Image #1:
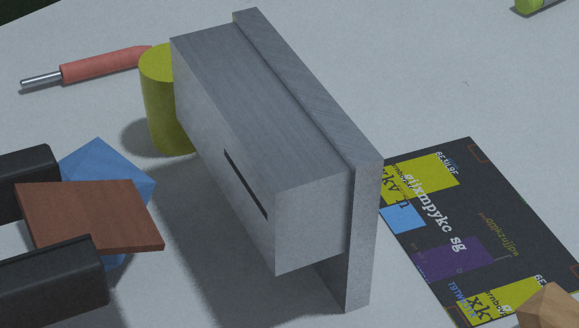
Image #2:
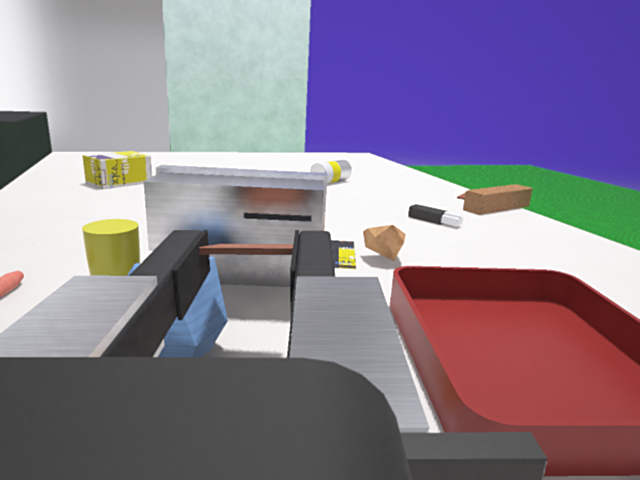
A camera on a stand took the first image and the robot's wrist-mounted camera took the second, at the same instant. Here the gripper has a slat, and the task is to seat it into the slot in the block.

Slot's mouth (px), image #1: (244,183)
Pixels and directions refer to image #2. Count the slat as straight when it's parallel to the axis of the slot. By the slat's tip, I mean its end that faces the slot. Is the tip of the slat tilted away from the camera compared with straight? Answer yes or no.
yes
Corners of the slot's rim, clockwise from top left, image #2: (243,212), (311,215), (311,221), (243,218)
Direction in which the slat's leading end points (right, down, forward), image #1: [0.87, -0.03, 0.50]
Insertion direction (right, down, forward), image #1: [0.90, -0.28, 0.33]
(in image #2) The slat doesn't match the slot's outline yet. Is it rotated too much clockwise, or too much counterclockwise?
It's rotated too much counterclockwise.
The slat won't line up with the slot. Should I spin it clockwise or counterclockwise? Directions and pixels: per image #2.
Spin it 2° clockwise.
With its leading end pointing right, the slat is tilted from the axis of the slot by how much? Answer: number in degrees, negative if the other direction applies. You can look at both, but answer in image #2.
6
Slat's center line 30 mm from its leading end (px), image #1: (49,219)
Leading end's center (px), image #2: (260,246)
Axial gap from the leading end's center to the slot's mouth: 30.4 mm
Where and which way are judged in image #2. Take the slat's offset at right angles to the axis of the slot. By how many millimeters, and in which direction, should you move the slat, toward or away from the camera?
6.0 mm toward the camera
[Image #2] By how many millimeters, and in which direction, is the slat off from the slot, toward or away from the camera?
6.0 mm away from the camera
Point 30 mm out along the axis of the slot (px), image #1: (152,212)
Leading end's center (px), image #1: (147,213)
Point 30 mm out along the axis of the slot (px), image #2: (272,236)
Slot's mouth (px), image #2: (277,217)
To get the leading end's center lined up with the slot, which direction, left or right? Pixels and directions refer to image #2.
Right
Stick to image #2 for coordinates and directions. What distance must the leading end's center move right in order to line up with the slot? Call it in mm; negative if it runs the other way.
3.6
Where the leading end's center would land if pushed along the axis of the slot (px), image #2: (267,226)
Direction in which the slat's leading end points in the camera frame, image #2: [0.00, -0.02, 1.00]
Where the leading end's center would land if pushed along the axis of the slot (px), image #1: (238,184)
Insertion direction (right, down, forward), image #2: [-0.01, -0.32, 0.95]
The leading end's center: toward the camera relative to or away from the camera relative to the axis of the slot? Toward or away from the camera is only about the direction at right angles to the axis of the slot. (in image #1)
Away
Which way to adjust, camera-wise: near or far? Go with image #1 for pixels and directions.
Near.
